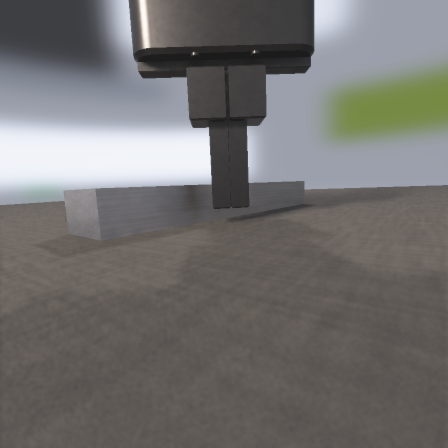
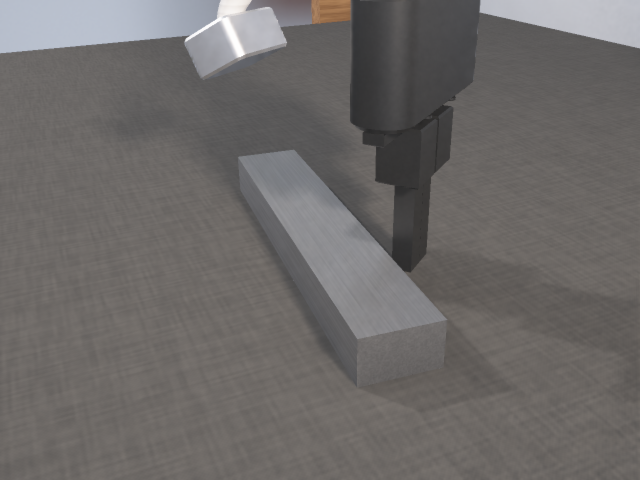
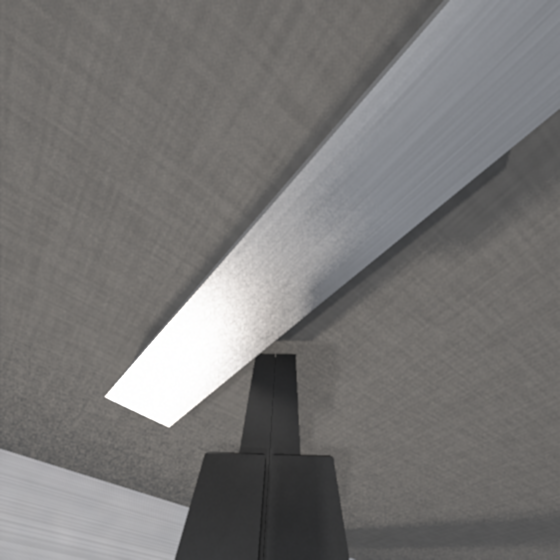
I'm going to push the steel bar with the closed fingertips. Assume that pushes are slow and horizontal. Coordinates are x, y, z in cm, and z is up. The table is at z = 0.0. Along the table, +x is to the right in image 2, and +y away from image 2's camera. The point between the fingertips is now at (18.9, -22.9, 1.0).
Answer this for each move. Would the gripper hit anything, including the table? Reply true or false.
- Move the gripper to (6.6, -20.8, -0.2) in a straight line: true
